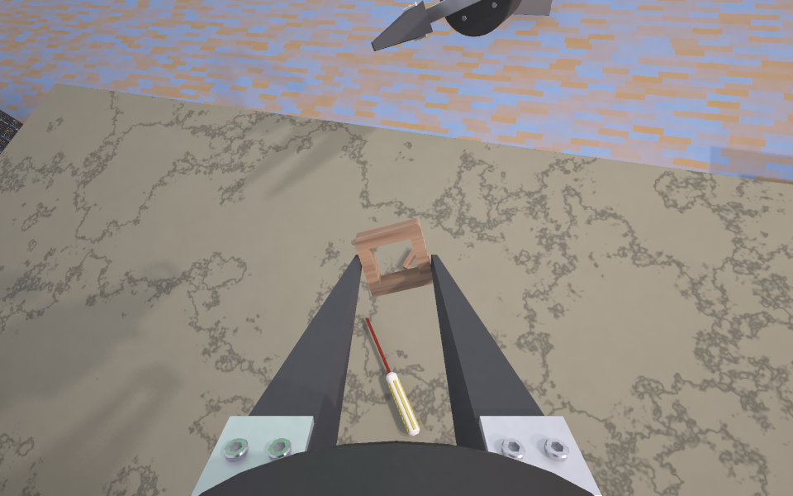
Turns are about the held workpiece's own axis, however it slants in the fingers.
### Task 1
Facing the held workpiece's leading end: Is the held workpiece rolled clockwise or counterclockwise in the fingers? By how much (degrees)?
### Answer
clockwise, 15 degrees
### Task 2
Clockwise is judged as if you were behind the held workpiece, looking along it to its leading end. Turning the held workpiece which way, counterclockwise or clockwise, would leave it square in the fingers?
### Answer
clockwise
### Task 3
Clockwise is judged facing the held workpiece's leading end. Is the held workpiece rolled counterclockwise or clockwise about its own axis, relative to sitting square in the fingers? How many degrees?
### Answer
clockwise, 15 degrees
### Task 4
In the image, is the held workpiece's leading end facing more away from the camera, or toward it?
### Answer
away
